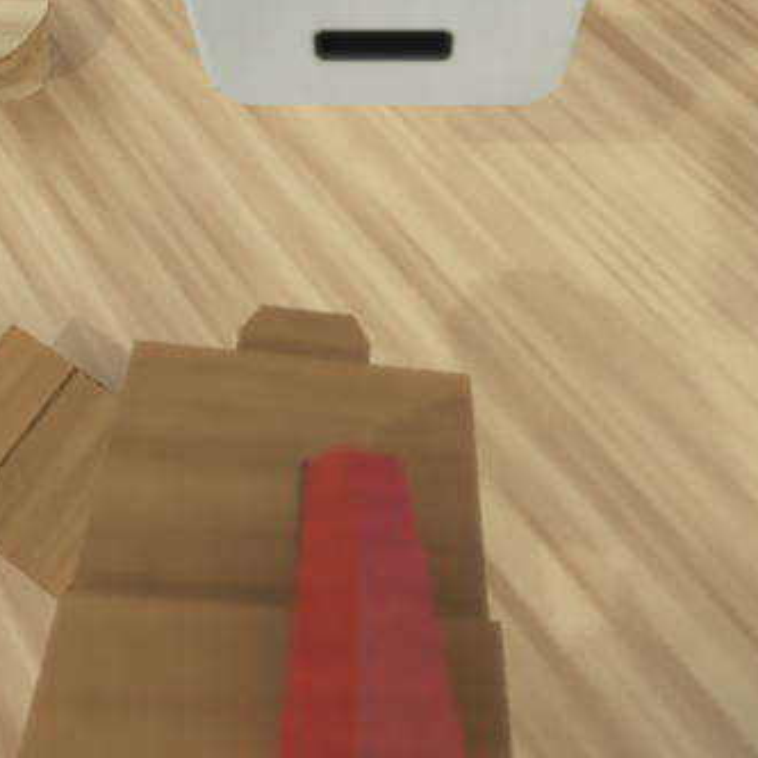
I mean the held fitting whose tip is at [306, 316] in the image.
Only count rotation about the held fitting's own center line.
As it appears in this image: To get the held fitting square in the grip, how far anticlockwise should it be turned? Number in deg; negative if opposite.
-18.5
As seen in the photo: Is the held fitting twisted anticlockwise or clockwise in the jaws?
Anticlockwise
